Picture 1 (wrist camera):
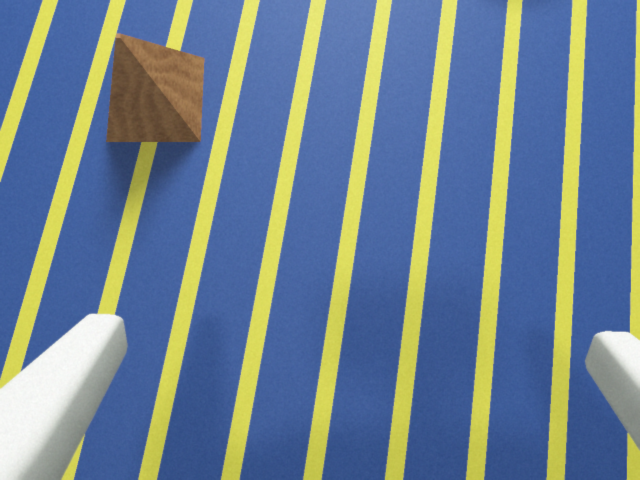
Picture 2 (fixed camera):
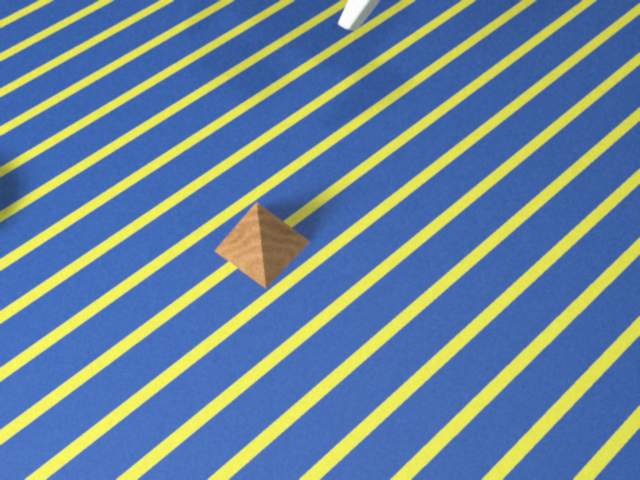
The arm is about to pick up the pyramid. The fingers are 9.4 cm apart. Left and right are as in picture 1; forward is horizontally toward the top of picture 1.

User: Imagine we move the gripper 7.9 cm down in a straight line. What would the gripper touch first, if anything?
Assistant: The table
